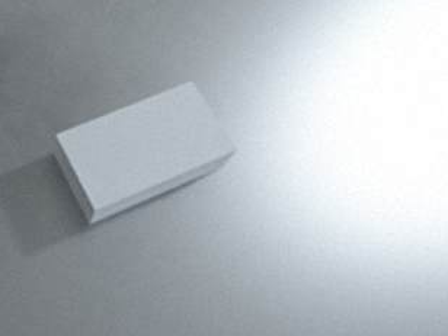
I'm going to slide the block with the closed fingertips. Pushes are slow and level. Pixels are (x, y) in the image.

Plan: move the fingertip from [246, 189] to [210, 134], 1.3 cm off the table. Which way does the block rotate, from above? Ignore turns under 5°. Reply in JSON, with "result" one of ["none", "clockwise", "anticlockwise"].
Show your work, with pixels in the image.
In the image, it goes mostly up.
The center of mass is at [141, 151].
The push's line passes right of the center of mass.
Pushing up, right of the center of mass, turns it counterclockwise.
Answer: {"result": "anticlockwise"}
